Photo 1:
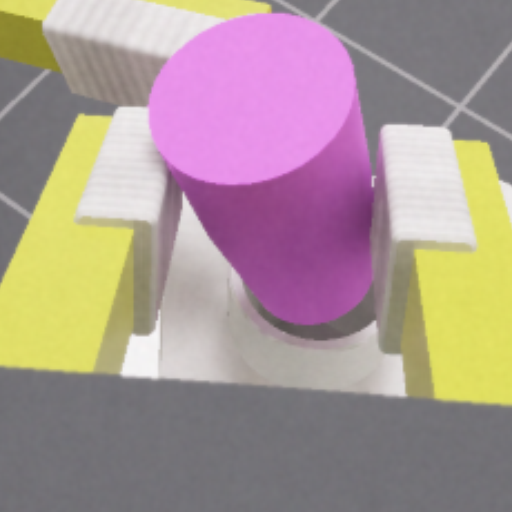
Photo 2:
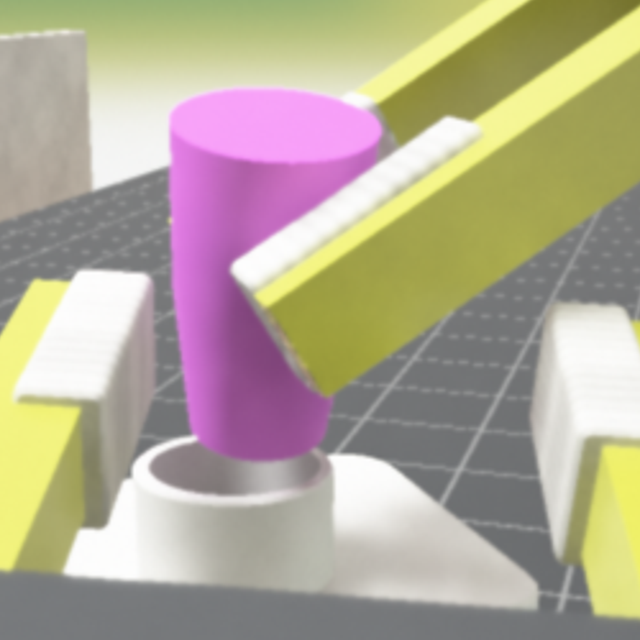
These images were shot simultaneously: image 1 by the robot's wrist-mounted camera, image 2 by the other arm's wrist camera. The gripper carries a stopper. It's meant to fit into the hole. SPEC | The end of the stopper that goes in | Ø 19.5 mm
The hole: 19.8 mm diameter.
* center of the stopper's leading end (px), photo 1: (312, 269)
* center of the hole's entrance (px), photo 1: (318, 270)
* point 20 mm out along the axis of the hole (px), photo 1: (331, 185)
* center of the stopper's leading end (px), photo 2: (258, 424)
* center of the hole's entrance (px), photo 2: (234, 464)
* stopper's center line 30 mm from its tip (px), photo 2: (272, 169)
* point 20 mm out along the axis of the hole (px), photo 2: (232, 291)
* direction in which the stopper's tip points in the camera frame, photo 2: [-0.06, 0.82, 0.57]
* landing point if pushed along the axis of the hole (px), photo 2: (258, 465)
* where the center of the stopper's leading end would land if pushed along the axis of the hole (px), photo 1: (310, 287)
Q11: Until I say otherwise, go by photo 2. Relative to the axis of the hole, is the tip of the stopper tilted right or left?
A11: left
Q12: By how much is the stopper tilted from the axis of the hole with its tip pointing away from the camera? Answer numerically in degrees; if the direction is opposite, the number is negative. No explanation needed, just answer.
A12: 14
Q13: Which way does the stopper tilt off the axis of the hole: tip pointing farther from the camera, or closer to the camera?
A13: farther
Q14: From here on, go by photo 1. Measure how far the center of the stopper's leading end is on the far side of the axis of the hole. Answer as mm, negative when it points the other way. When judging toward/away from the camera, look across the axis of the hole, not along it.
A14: -2.7
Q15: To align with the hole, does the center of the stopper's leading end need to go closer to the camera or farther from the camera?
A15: farther
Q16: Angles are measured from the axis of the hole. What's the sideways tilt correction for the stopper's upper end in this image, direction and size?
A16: Right, 14°
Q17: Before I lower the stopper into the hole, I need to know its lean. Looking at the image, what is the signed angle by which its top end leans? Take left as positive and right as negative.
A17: 14°
